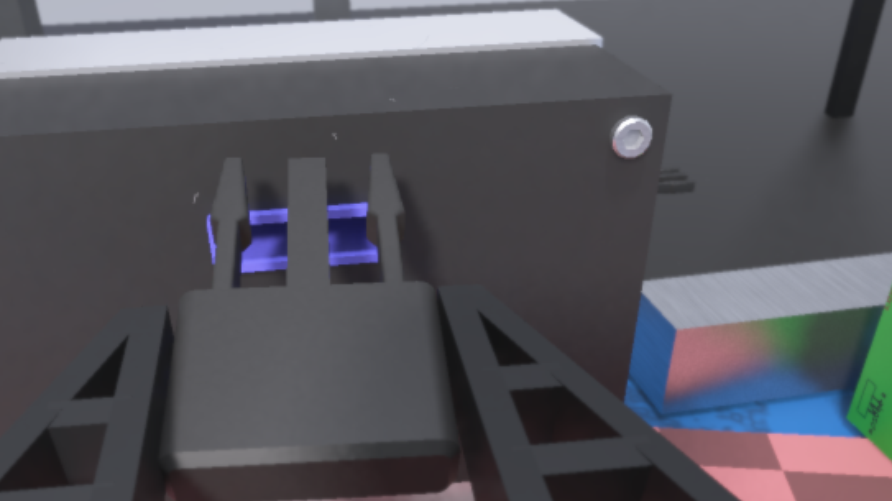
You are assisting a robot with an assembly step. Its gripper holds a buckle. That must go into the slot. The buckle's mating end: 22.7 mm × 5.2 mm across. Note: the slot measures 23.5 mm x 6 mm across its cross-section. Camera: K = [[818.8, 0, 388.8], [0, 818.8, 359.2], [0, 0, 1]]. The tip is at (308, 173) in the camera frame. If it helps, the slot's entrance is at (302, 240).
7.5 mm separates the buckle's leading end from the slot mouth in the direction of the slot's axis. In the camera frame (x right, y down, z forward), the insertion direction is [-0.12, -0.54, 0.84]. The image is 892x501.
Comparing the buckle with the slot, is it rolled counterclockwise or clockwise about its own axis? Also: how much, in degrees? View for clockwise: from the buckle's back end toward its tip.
Clockwise, 1 degree

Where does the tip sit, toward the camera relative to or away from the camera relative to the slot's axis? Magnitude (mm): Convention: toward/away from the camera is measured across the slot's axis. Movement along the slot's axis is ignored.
Toward, 13 mm

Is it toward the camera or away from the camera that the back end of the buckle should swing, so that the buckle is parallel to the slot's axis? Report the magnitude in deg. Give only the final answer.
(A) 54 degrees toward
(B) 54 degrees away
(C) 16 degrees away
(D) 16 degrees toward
D

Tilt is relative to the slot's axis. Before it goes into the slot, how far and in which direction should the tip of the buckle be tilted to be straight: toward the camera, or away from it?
16° away from the camera

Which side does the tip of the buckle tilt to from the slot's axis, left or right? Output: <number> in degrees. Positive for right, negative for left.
3

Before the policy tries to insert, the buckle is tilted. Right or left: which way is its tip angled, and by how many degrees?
Right, 3 degrees

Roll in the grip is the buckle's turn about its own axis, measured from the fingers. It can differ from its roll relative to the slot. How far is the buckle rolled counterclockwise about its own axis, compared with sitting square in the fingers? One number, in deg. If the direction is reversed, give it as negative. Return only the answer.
0

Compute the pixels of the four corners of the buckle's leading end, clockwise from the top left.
(223, 158), (388, 153), (388, 187), (229, 192)

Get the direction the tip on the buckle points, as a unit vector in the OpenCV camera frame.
[-0.07, -0.75, 0.66]

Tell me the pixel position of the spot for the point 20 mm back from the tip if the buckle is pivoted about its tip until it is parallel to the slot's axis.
(314, 237)

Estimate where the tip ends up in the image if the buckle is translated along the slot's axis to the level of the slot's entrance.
(306, 153)
